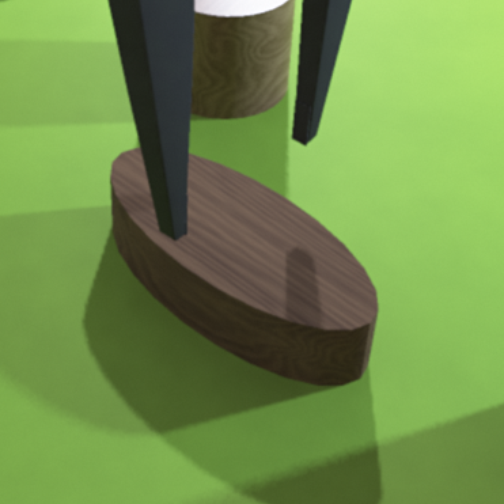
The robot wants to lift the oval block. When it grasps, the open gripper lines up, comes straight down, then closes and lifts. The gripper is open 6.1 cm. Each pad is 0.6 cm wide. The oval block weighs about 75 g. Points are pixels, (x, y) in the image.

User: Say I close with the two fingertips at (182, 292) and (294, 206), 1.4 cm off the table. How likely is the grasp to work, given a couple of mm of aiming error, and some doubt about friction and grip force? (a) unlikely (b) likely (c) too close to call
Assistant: c
